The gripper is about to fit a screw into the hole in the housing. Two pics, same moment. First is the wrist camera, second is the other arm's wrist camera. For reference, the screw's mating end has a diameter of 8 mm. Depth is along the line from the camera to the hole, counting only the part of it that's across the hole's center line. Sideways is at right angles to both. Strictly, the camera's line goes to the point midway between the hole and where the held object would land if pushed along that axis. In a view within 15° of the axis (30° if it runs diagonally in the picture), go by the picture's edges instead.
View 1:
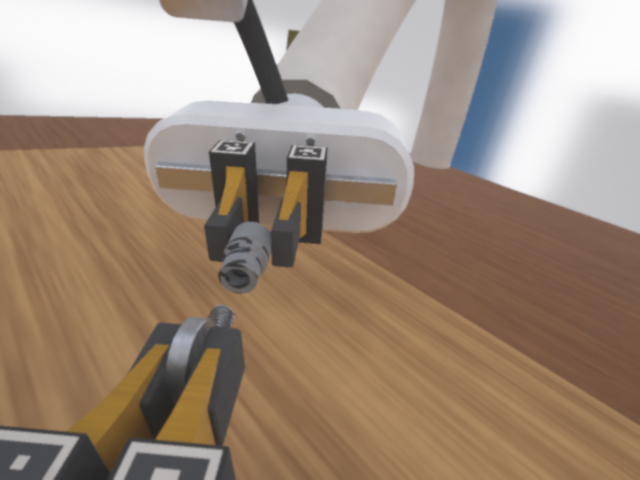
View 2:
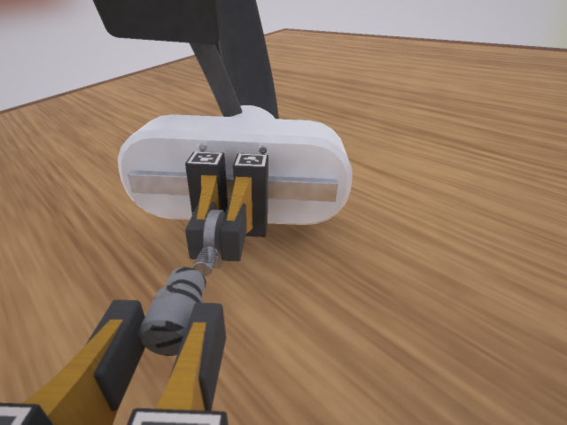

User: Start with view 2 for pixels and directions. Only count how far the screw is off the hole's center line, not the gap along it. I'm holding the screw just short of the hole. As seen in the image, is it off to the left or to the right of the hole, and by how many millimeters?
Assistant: To the right, 3.5 mm
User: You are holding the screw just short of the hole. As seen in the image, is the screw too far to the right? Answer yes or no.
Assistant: Yes
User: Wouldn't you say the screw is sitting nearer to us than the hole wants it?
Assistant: No
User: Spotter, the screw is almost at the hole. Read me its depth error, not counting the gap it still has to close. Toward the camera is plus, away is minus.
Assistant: -3.9 mm
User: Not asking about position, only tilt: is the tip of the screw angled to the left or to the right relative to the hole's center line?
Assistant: Left
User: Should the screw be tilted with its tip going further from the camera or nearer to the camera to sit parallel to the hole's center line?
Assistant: Nearer
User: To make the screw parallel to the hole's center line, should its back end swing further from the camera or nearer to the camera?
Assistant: Further
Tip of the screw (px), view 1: (223, 313)
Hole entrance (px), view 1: (237, 279)
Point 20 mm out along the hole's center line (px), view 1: (219, 322)
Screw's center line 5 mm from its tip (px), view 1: (217, 324)
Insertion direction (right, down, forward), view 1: [0.07, -0.55, 0.83]
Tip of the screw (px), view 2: (202, 269)
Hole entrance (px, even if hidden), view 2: (188, 280)
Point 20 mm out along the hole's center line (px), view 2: (201, 246)
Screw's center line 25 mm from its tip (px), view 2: (218, 233)
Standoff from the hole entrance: 11.4 mm
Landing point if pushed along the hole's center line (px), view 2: (194, 290)
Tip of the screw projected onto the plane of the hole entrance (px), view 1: (233, 289)
